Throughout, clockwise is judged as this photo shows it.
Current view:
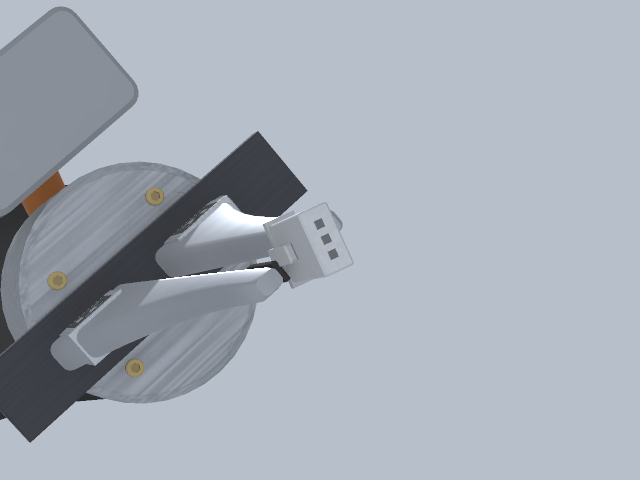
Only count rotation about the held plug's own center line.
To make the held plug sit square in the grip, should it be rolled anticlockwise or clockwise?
Anticlockwise

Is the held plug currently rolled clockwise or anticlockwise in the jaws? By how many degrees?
17° clockwise
